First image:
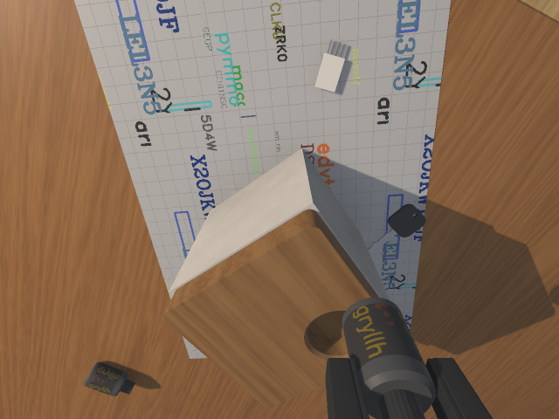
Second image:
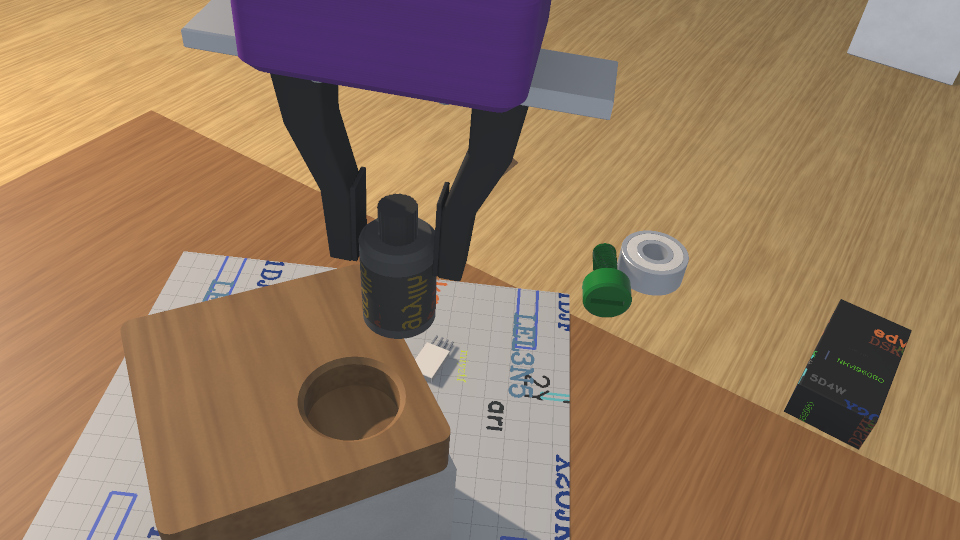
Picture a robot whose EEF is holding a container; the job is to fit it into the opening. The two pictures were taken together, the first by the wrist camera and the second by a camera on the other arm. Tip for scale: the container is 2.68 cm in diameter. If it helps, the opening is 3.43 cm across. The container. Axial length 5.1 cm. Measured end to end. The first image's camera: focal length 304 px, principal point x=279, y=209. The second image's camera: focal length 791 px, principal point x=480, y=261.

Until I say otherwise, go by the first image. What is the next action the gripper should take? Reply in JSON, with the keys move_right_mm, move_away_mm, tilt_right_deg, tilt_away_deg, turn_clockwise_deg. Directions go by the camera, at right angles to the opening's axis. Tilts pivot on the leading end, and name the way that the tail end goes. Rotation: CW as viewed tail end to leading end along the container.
{"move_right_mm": -17.6, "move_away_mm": 25.3, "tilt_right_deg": 1, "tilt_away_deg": 1, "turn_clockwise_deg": 0}
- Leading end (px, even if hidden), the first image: x=370, y=317
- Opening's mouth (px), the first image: x=339, y=337
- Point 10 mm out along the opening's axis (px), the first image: x=342, y=352
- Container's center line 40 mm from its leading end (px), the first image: x=398, y=403
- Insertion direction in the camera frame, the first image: [0.02, -0.43, 0.90]
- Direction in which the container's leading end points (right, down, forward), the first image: [0.04, -0.41, 0.91]
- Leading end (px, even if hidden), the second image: x=399, y=316
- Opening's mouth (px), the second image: x=352, y=397
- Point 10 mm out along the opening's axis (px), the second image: x=351, y=379
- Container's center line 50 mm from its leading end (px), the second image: x=397, y=208
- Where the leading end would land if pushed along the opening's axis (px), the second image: x=399, y=342
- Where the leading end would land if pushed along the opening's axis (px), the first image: x=363, y=295
